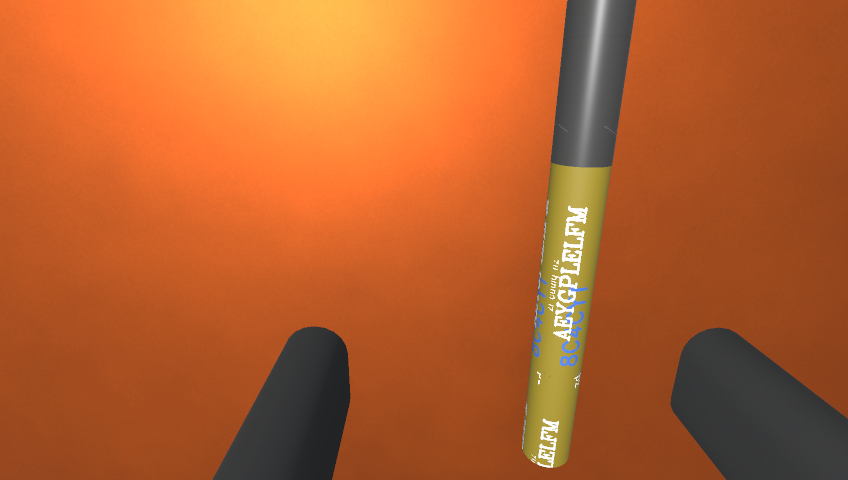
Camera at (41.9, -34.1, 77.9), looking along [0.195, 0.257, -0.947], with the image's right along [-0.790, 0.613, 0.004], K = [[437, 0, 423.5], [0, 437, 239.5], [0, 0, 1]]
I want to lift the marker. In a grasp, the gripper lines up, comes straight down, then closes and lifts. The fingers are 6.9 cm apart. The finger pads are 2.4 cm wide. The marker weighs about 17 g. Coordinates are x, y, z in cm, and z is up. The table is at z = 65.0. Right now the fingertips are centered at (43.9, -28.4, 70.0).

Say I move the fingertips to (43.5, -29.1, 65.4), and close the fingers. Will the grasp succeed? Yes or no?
No
